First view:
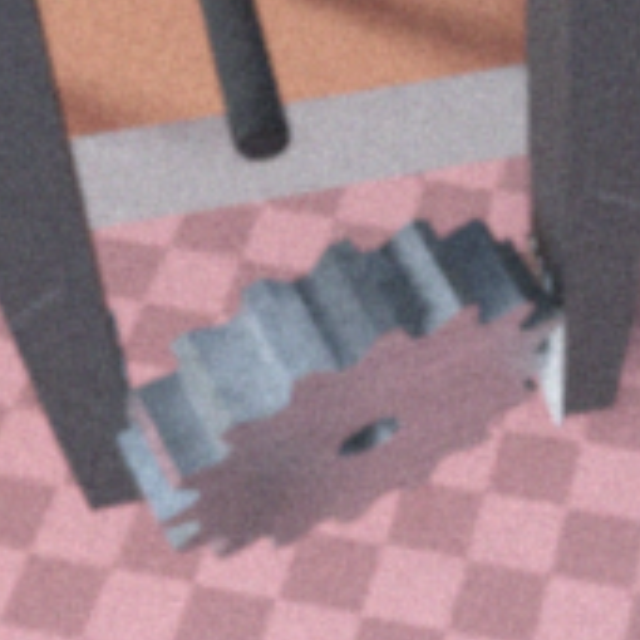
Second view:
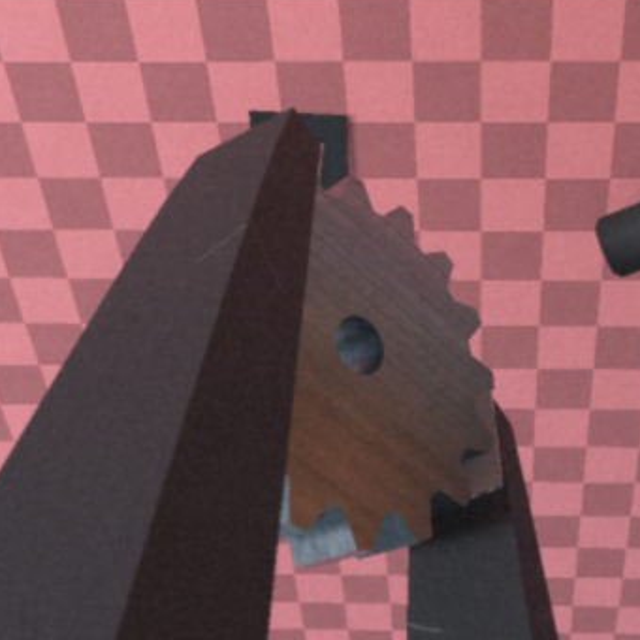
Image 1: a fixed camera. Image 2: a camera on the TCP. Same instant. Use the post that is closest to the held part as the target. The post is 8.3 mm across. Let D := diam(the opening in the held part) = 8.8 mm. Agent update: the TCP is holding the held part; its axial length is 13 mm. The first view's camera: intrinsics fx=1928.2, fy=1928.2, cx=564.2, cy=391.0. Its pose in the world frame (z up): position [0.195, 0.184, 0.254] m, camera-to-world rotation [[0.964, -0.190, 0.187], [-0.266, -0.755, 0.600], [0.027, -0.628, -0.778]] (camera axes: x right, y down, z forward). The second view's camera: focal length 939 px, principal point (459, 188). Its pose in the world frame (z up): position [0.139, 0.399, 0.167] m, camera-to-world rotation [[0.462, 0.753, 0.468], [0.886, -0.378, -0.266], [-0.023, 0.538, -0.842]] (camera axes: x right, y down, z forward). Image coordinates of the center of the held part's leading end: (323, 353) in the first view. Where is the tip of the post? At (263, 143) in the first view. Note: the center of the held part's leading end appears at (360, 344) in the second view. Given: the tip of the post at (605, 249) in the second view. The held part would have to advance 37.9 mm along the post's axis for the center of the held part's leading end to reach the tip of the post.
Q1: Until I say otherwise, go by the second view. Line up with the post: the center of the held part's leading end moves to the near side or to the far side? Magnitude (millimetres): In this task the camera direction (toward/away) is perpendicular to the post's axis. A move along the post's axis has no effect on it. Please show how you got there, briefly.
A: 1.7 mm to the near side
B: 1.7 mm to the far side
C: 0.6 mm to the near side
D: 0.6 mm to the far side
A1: The second view: leading end at (360, 344), post at (605, 249)
The first view: leading end at (323, 353), post at (263, 143)
Let g be the gap along the axis, d the offset away from the second view's camera, and s the offset downward in the second view
s ≈ 0.0 mm
In the second view it looks 37.3 mm out along the axis: 0.99 g - 0.15 d = 37.3
In the first view it looks 27.2 mm out along the axis: 0.69 g + 0.62 d - 0.37 s = 27.2
Solving: g = 37.9 mm, d = 1.7 mm
Answer: A
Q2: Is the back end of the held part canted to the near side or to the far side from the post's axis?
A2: far side
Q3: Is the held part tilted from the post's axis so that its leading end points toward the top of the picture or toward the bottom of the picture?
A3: up
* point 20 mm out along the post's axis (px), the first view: (289, 246)
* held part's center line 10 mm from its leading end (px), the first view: (359, 418)
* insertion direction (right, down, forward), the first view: [-0.27, -0.75, 0.60]
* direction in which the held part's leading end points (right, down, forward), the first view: [-0.49, -0.82, 0.31]
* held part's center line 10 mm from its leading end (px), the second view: (317, 365)
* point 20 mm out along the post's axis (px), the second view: (469, 302)
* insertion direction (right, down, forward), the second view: [0.89, -0.38, -0.27]
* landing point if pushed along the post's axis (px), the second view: (607, 248)
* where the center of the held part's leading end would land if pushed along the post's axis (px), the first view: (270, 149)
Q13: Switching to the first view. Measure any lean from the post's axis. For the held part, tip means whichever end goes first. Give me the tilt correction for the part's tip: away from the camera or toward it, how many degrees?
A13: Away from the camera, 17°
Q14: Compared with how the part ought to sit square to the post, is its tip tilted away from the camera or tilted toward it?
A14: Toward it
